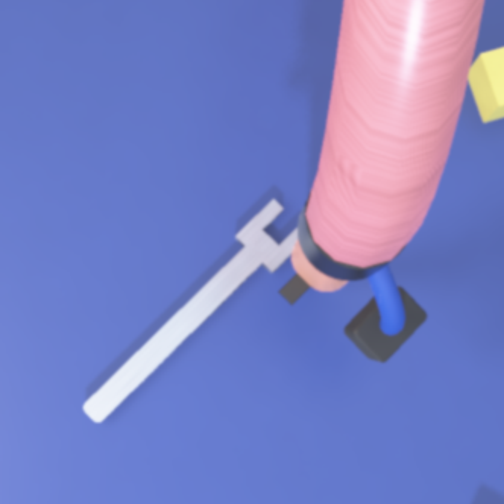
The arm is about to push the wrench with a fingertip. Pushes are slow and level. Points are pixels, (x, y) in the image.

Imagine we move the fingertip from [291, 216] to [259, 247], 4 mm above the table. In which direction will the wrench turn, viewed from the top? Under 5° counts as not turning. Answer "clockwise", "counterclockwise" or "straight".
straight
